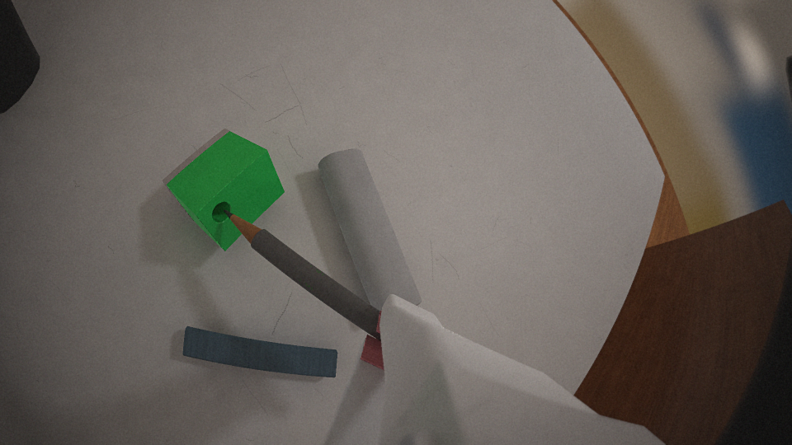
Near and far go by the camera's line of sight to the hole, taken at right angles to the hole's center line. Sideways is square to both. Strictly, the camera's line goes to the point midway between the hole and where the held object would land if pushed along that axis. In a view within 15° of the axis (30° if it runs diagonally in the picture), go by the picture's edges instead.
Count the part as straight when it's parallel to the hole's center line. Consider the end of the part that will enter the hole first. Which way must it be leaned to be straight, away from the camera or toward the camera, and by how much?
Away from the camera, 13°
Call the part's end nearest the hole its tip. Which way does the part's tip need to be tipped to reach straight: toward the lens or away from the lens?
Away from the lens, by 13°.
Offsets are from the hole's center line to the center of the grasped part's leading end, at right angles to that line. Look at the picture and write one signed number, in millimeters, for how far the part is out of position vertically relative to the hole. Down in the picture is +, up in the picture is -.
-2 mm
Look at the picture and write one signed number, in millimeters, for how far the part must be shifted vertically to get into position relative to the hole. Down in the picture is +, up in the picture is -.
+2 mm
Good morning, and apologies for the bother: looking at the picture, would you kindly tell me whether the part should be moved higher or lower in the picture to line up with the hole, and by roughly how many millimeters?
Lower, by 2 mm
